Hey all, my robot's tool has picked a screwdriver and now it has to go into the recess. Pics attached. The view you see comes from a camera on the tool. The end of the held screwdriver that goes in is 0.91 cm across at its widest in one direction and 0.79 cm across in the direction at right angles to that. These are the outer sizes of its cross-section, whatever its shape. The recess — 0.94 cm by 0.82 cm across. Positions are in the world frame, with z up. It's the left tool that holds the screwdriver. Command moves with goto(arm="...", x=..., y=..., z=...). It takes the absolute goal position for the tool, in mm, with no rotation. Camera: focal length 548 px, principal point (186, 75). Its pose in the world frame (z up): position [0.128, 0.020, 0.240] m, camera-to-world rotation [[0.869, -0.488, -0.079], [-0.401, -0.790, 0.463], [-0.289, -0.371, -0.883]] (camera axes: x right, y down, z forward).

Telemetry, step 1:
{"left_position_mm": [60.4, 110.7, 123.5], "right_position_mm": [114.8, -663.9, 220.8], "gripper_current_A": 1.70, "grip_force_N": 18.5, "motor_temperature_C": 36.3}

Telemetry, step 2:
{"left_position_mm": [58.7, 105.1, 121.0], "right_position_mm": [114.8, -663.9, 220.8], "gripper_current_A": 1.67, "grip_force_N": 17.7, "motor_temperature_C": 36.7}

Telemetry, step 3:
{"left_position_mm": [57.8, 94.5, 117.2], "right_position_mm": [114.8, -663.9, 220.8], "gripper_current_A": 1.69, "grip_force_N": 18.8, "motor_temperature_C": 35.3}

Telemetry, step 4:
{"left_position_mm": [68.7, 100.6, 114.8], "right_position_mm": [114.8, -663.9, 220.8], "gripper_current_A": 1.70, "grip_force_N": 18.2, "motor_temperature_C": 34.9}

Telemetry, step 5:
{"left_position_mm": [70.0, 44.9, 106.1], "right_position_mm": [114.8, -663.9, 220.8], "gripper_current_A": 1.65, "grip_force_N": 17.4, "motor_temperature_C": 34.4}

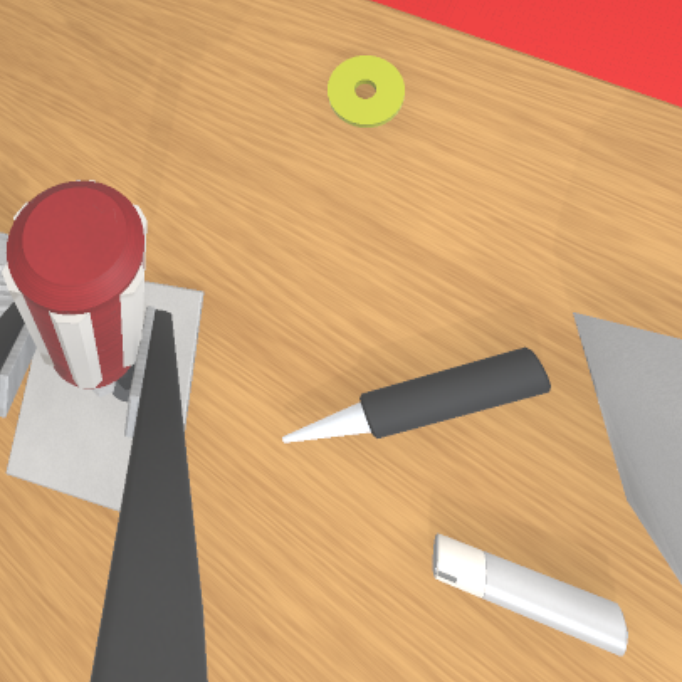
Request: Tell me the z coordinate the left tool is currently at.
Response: 106.1

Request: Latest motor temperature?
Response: 34.4 C

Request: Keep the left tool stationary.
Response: goto(arm="left", x=70.0, y=44.9, z=106.1)
